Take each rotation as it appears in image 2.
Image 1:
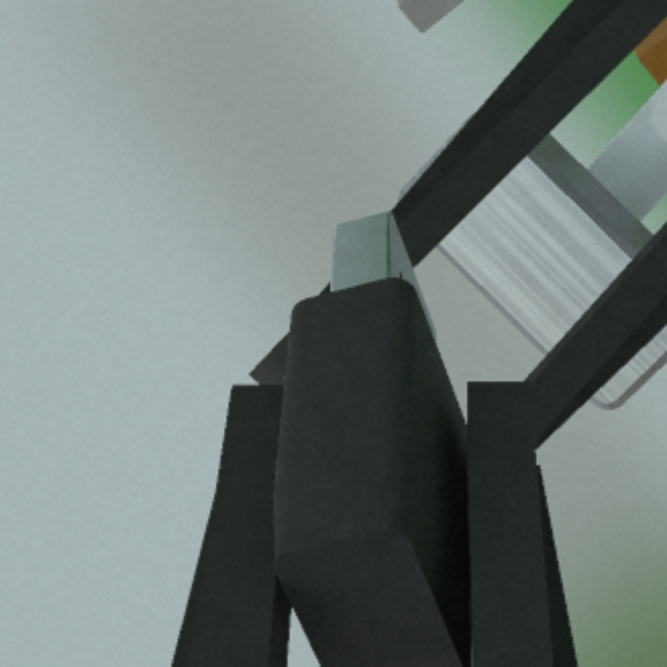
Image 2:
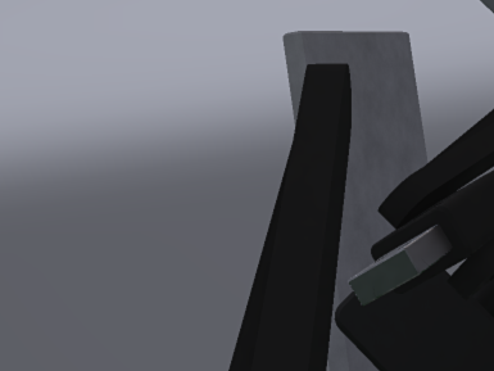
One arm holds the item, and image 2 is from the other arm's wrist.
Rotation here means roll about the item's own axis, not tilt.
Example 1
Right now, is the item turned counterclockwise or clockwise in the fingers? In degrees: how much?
Clockwise, 16 degrees
